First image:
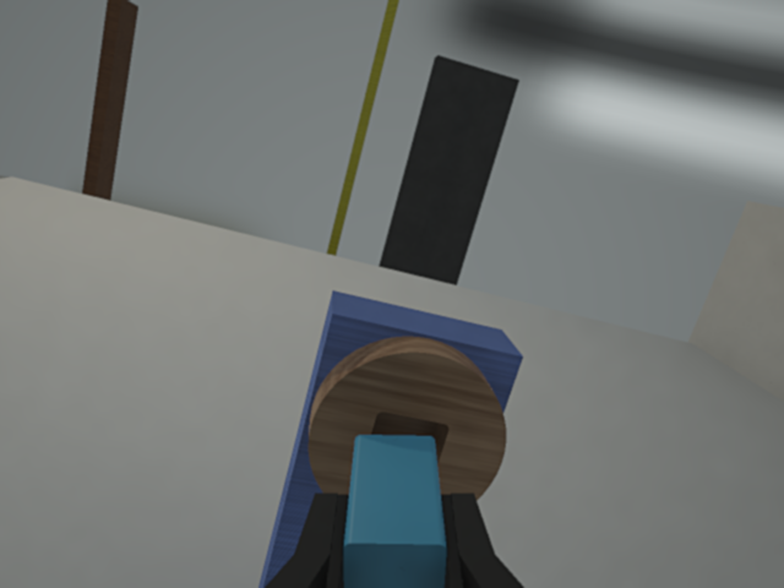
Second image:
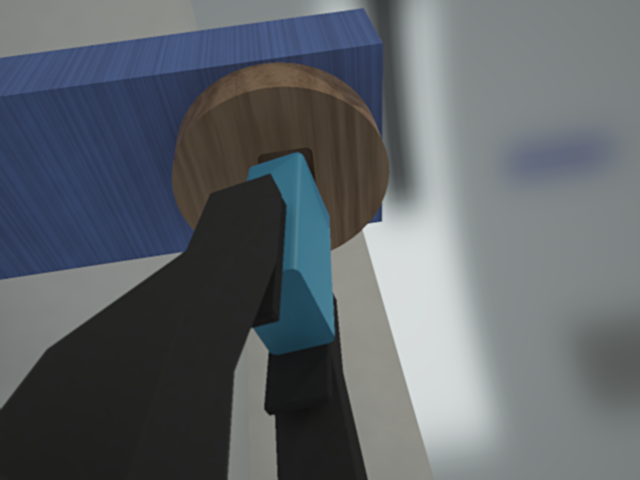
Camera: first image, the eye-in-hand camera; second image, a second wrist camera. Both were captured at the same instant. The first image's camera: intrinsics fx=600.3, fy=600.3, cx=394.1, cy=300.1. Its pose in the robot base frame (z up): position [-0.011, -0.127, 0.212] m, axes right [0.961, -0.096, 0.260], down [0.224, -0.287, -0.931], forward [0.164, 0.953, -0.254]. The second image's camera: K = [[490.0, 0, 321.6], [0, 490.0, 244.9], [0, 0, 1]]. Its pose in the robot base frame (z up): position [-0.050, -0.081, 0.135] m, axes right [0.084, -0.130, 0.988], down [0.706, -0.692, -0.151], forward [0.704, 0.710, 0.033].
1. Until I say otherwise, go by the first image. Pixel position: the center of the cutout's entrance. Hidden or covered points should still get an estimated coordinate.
(408, 439)
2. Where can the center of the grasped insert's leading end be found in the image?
(394, 457)
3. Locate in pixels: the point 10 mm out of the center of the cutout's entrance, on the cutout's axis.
(412, 458)
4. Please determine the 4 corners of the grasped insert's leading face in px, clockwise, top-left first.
(354, 434), (435, 436), (432, 478), (355, 477)
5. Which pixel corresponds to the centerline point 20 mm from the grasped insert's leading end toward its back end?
(394, 509)
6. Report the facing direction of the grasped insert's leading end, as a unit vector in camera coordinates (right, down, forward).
[0.00, -0.37, 0.93]
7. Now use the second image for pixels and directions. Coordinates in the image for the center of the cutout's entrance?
(289, 184)
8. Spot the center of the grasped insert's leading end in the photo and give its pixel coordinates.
(290, 195)
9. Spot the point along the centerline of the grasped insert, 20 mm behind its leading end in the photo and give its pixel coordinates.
(287, 250)
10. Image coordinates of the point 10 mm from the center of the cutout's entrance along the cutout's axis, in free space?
(293, 209)
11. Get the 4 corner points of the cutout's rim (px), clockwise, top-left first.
(256, 154), (311, 146), (319, 211), (270, 218)
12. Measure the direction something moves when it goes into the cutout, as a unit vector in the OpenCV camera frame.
[-0.13, -0.69, 0.71]
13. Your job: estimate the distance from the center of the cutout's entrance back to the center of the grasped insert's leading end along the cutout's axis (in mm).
10.7
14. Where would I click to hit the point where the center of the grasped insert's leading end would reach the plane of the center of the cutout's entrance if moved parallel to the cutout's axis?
(286, 169)
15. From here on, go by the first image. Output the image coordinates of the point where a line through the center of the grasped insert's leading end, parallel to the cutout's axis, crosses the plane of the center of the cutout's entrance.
(390, 436)
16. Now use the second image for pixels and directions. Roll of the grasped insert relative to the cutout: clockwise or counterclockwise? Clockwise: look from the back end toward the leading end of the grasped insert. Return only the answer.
Counterclockwise
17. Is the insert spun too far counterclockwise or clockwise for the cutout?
Counterclockwise
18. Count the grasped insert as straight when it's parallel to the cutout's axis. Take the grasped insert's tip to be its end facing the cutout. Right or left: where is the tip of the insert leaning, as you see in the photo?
right
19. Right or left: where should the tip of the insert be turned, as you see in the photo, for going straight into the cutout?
left
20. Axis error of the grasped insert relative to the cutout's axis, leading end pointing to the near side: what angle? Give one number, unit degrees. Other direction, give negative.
-4
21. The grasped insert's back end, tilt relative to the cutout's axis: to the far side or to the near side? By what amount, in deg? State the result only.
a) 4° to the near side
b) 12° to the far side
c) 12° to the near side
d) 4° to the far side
a
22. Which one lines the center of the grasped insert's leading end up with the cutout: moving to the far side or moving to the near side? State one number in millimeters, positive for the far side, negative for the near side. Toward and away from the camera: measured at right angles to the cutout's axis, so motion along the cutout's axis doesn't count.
5.0
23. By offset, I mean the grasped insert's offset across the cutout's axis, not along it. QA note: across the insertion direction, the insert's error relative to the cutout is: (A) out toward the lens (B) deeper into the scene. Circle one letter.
A
